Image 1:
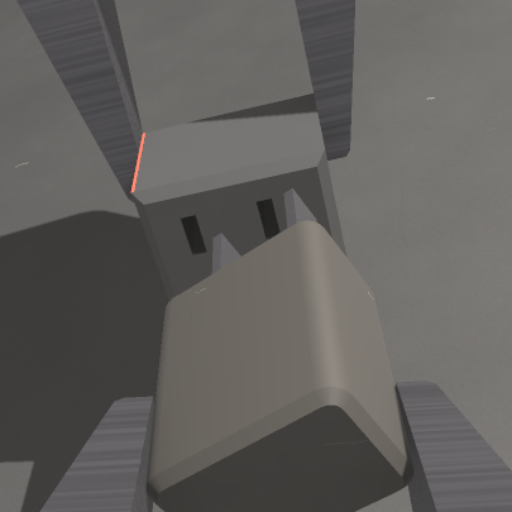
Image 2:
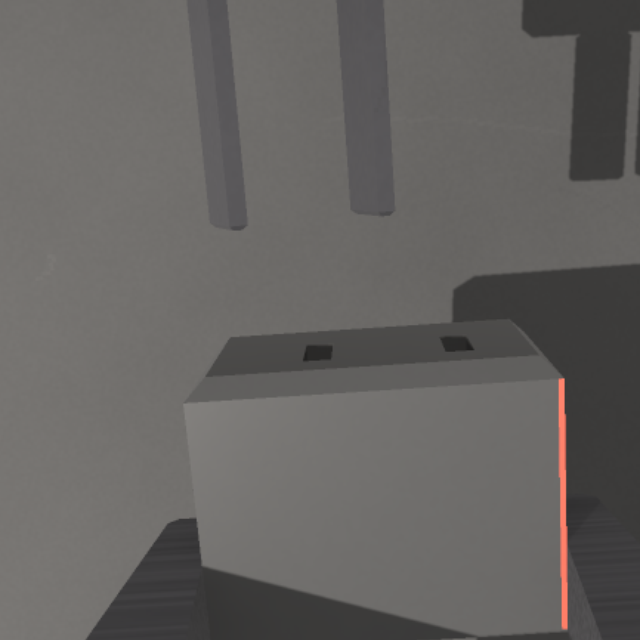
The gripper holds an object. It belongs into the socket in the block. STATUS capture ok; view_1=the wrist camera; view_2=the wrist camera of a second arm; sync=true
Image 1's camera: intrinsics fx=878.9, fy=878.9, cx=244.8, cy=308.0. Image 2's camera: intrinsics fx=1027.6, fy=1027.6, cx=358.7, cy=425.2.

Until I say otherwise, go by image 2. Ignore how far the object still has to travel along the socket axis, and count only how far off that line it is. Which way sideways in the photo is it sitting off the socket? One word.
left

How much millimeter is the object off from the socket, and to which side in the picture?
7 mm to the left

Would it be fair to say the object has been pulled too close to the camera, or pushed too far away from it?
pulled

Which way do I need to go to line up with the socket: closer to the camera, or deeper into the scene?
Deeper into the scene.

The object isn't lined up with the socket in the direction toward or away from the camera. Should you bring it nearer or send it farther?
Farther
